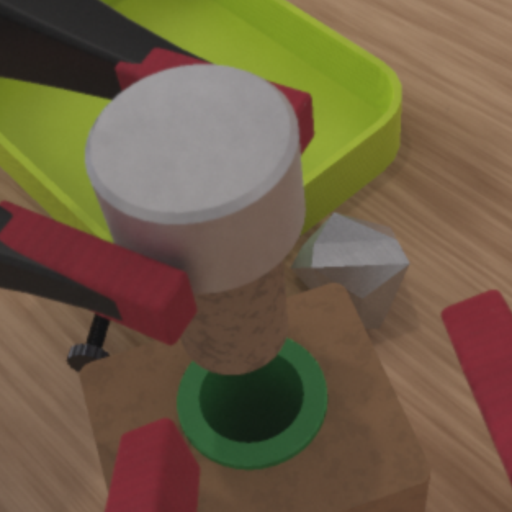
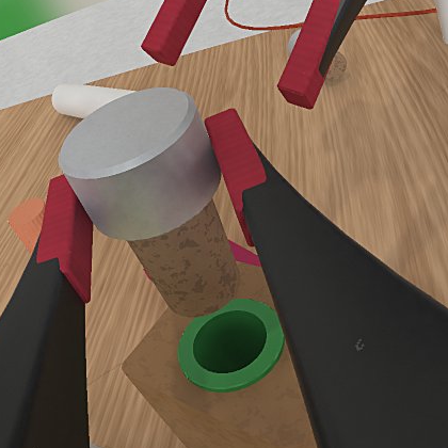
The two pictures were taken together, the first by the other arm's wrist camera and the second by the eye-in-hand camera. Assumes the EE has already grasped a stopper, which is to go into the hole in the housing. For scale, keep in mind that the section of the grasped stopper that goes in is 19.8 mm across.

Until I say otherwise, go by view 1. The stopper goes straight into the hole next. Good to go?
Yes. It's lined up and straight, so guide it straight in.
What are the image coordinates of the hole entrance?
[251, 394]
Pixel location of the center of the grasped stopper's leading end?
[234, 327]
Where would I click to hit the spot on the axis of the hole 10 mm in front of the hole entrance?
[245, 369]
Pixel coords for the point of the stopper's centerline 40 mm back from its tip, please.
[197, 166]
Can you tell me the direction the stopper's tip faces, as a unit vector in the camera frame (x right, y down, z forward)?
[0.11, 0.54, 0.84]
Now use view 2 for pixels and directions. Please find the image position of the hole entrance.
[229, 340]
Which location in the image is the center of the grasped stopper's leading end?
[202, 285]
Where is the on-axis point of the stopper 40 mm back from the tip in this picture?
[135, 151]
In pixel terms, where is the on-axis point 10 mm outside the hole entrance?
[218, 319]
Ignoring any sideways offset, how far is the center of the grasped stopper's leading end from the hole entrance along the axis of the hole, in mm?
24.2 mm
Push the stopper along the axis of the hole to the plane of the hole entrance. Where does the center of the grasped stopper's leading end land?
[229, 341]
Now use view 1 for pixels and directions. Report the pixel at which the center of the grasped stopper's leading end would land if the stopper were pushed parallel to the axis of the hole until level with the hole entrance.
[249, 394]
